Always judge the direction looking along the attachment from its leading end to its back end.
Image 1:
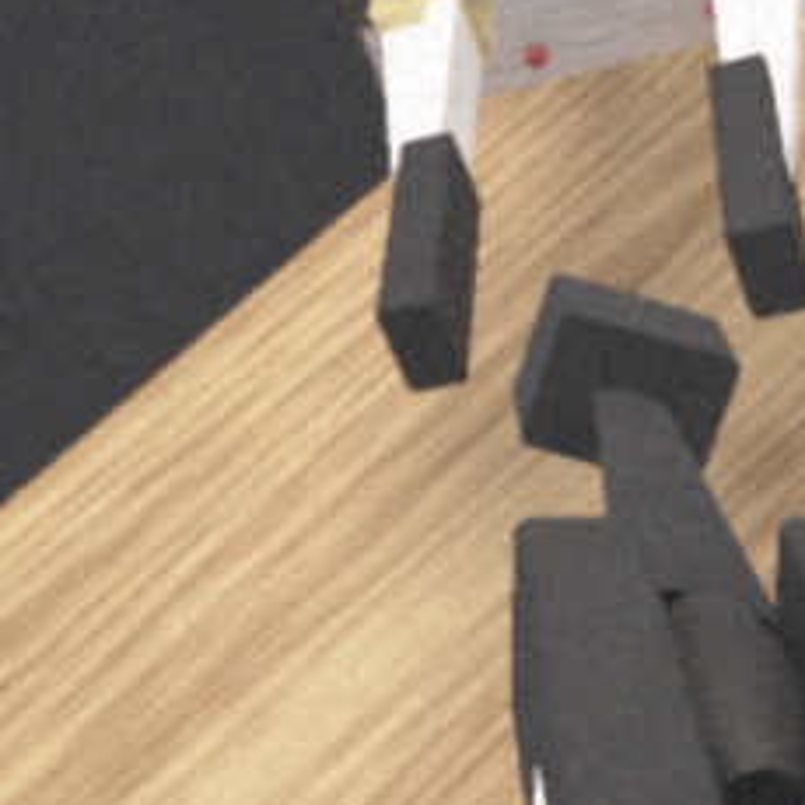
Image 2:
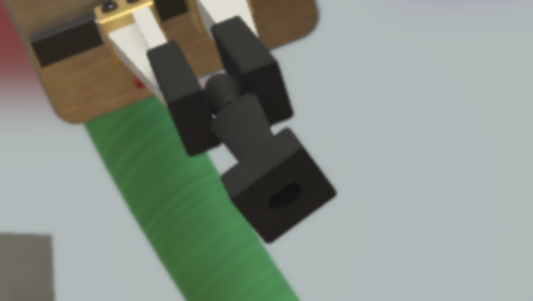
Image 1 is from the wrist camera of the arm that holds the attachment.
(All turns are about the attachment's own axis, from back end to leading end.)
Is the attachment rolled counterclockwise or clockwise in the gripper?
Counterclockwise
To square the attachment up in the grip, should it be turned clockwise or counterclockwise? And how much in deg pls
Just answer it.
Clockwise, 17.1 degrees
